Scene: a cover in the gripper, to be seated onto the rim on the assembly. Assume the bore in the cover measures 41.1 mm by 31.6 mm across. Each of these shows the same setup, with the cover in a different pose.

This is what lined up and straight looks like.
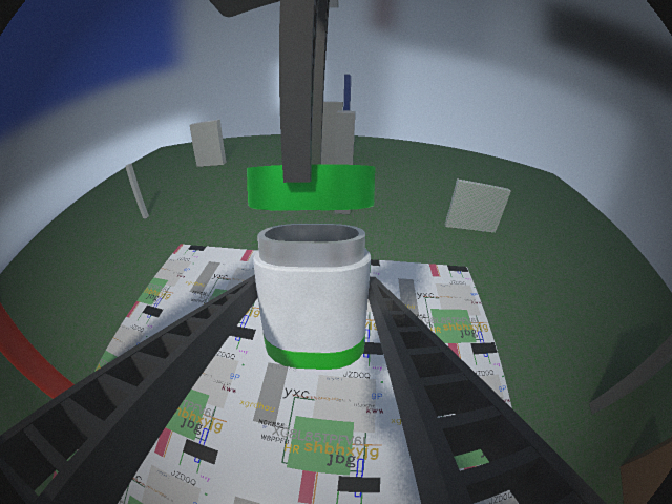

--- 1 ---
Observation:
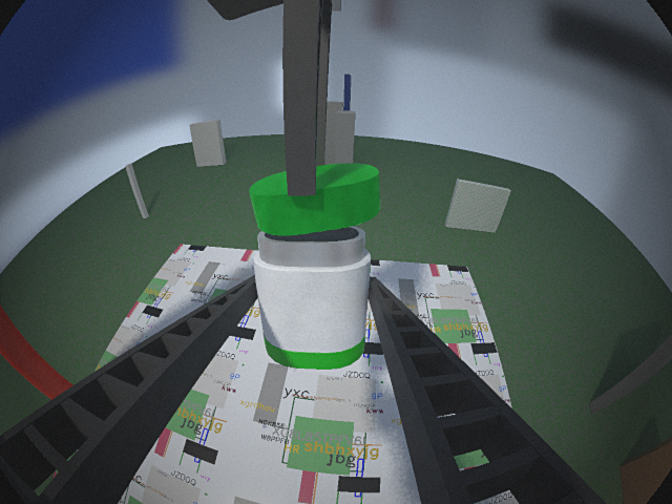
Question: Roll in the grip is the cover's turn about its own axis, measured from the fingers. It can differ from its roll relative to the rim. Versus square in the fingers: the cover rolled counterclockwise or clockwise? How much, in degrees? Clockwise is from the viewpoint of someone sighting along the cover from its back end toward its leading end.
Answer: Counterclockwise, 6°
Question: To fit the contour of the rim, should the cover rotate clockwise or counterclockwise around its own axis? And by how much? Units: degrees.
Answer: Clockwise, 6°
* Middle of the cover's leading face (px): (318, 211)

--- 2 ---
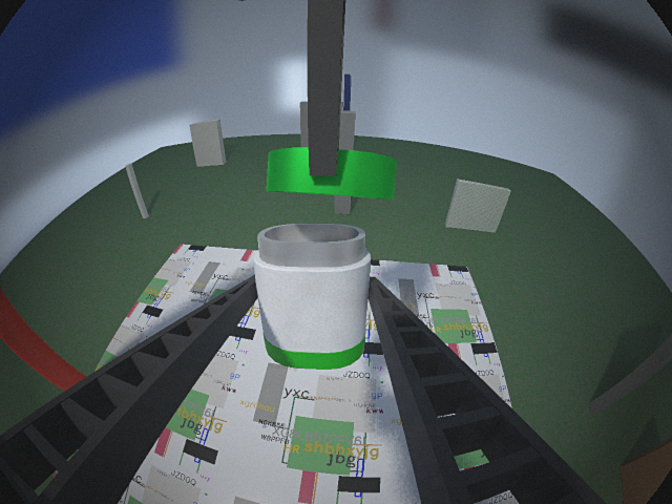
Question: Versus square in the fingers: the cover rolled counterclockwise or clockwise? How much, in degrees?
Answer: 0°
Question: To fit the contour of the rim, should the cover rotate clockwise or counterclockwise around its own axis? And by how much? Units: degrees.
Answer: Counterclockwise, 1°
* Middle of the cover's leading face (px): (330, 194)
